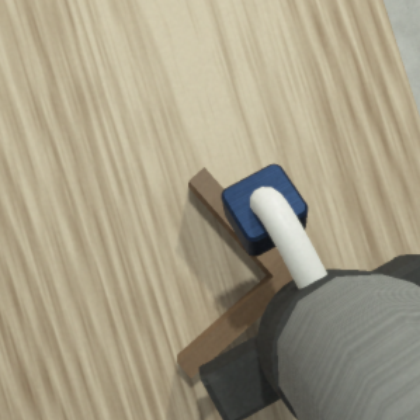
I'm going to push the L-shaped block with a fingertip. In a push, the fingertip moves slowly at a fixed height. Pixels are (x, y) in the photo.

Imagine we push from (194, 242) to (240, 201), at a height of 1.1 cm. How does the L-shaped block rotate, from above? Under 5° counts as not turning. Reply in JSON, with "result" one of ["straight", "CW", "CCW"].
{"result": "CW"}
